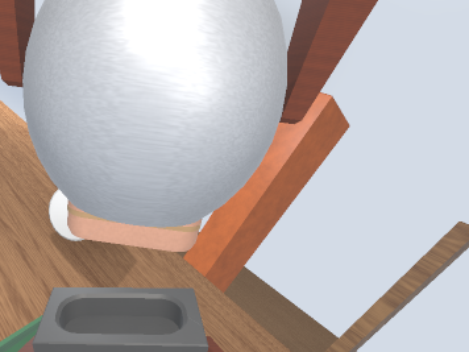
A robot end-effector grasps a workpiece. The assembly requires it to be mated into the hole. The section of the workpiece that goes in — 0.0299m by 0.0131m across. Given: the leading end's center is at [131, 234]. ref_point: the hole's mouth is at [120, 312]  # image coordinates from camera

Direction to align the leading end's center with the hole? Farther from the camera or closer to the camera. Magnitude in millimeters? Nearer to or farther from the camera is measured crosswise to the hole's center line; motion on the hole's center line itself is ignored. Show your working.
Leading end at [131, 234], hole at [120, 312]
Gap along the axis ≈ 22.4 mm
Pushed straight in, it lands at [130, 311]
Its miss has a component of 0.7 px farther from the camera
Scale that way ≈ 2.1 px/mm
Offset = 0.7 / 2.1 = 0.3 mm
So: Closer, 0.3 mm

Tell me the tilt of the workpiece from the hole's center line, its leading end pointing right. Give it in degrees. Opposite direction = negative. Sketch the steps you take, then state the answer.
Leading end at [131, 234]
30 mm back along its center line: [153, 80]
If it were straight, that would be at [132, 79]
The difference has a component of 21.5 px right
At about 5.44 px/mm, that's 21.5 / 5.44 = 4.0 mm
Its tail end leans asin(4.0 / 30) = 8° that way, so its leading end points left
So: -8

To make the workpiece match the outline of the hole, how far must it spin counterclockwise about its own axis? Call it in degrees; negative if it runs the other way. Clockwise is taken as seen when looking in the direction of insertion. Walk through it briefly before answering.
Across its leading end, its midline runs from [72, 226] to [190, 242]
Matched to the hole, that would run from [71, 227] to [190, 241]
So it's rolled about 2° clockwise
So: 2

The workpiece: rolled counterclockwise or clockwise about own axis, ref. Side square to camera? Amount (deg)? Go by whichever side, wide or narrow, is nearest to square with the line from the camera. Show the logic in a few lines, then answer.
Across its leading end, its midline runs from [72, 226] to [190, 242]
Square to the camera, that would run from [72, 226] to [190, 243]
So it's rolled about 0°
So: 0°

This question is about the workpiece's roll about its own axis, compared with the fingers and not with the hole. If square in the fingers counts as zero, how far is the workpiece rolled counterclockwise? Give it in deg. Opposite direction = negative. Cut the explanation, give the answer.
0
